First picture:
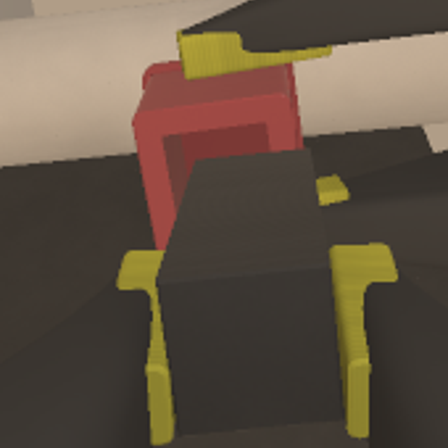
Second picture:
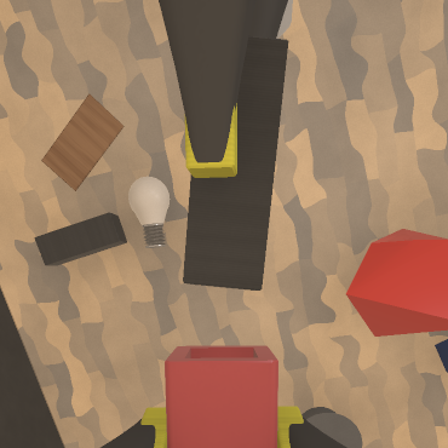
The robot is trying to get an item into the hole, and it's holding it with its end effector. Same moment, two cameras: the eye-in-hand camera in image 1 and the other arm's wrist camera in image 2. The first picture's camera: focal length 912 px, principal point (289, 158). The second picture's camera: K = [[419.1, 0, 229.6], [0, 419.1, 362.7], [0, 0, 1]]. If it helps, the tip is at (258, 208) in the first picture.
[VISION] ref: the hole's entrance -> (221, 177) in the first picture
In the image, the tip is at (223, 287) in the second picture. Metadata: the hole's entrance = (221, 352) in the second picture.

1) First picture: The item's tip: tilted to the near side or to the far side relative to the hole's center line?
Far side

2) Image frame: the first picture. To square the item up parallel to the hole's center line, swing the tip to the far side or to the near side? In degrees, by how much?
5.7 degrees to the near side

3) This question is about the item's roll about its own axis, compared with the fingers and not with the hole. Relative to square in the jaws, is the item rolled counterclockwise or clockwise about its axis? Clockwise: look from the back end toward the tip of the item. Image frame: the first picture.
Counterclockwise

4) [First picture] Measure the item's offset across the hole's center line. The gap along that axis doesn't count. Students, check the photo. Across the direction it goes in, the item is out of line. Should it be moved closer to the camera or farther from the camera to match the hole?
Farther

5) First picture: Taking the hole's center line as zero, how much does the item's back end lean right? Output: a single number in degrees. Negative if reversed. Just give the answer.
-1.3

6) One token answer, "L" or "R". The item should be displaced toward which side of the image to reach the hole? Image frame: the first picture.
L

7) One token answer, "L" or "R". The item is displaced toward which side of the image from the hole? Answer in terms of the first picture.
R
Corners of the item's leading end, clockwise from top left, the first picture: (195, 159), (309, 147), (320, 255), (209, 266)
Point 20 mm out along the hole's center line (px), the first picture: (217, 222)
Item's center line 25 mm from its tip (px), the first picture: (256, 261)
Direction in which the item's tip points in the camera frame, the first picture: [-0.02, -0.24, 0.97]
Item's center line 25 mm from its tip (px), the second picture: (233, 183)
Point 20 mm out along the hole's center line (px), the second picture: (221, 278)
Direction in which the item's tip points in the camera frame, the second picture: [-0.10, 0.98, 0.17]
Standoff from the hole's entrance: 18 mm
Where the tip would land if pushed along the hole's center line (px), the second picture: (224, 356)
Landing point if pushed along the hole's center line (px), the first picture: (258, 170)

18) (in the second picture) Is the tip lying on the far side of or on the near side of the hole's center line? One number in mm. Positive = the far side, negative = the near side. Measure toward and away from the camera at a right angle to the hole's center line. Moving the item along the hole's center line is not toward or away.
-7

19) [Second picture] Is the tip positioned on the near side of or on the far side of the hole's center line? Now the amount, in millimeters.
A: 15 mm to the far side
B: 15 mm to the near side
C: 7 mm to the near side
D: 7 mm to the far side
C

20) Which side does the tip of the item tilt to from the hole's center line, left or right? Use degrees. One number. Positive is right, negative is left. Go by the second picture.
-5.8
